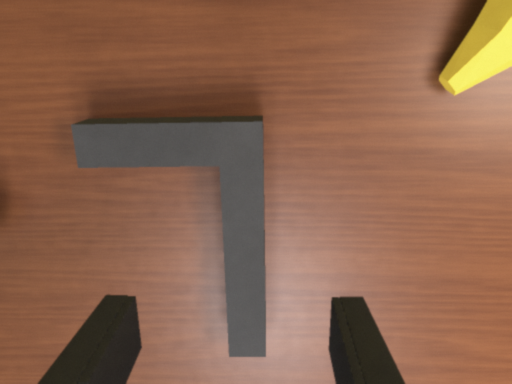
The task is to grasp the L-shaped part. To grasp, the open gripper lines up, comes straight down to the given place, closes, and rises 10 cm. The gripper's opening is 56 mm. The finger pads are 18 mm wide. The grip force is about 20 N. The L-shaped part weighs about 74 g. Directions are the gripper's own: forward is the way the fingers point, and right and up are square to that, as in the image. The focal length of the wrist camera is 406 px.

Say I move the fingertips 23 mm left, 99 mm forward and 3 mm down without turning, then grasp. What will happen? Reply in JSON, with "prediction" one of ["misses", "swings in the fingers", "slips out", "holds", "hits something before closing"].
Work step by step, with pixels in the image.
Open fingertips: (152, 211) and (258, 211)
Their height above the table: 6 mm
Way in: a finger hits the L-shaped part at (258, 205).
Answer: {"prediction": "hits something before closing"}

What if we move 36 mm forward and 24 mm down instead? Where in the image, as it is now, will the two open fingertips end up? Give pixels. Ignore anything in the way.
(172, 316) and (313, 318)
